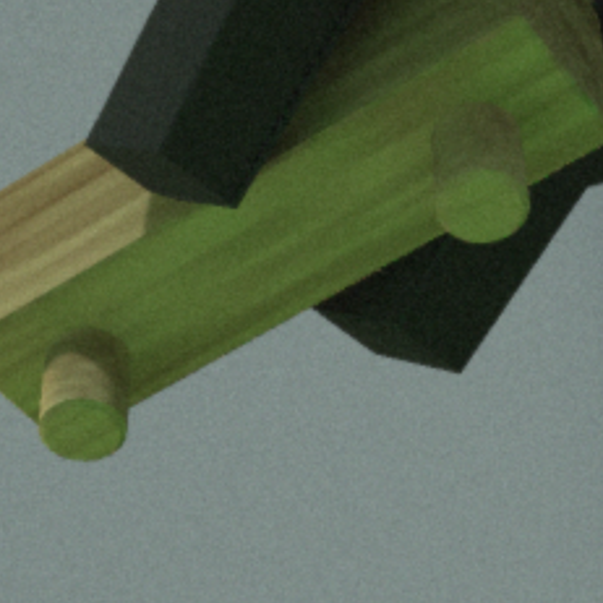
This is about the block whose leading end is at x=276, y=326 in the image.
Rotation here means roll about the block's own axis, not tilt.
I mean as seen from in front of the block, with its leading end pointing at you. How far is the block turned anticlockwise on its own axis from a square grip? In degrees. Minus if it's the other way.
-10
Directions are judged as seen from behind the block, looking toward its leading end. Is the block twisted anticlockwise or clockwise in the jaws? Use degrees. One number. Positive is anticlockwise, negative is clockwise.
10
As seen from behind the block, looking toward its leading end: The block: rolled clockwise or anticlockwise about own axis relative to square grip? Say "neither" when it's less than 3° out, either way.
Anticlockwise
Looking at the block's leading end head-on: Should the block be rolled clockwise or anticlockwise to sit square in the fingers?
Anticlockwise
